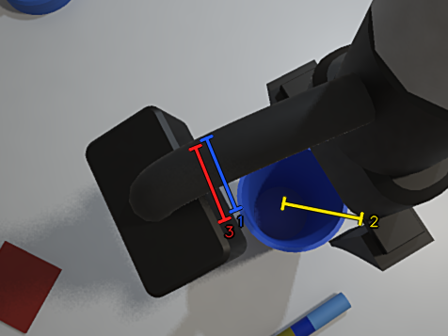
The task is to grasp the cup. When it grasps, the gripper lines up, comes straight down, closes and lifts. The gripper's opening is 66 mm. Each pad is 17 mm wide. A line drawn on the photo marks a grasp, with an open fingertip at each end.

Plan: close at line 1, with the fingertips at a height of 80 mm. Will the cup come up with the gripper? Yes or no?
No
